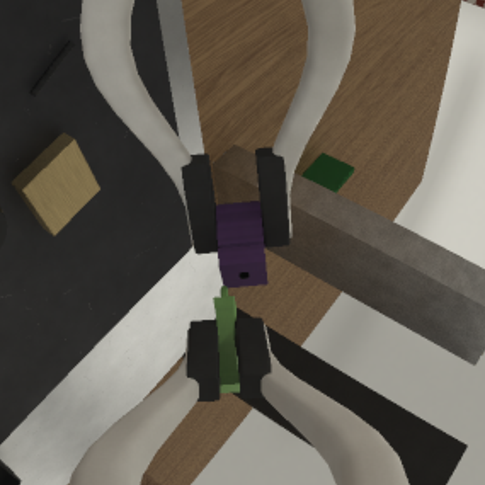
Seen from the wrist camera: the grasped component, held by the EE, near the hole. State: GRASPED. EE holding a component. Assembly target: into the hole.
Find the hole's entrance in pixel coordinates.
x=244, y=275
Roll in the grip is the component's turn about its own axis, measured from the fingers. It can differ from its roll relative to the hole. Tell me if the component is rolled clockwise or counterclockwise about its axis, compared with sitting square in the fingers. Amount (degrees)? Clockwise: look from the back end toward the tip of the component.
Hard to tell from this view: probably between 28 deg clockwise and 41 deg counterclockwise. I'd look again from closer, or from another side.
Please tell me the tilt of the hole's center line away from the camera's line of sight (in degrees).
62
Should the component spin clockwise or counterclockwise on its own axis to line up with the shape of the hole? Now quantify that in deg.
Hard to tell from this view: probably between 43 deg clockwise and 26 deg counterclockwise. I'd look again from closer, or from another side.
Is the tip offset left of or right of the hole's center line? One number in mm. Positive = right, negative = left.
-6.8
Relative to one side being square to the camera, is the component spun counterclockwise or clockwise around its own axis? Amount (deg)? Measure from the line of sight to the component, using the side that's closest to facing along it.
Hard to tell from this view: somewhere between 39 deg clockwise and 30 deg counterclockwise. A closer look or another angle would help.
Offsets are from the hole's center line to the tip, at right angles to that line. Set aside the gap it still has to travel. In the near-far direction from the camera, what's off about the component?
It's too far from the camera.
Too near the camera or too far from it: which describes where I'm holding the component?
Too far from it.
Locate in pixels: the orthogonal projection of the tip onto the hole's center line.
x=244, y=283
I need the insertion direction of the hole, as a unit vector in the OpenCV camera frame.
[-0.07, -0.86, 0.51]
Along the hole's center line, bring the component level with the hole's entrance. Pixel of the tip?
x=223, y=279
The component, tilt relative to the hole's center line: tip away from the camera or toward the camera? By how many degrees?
2 deg toward
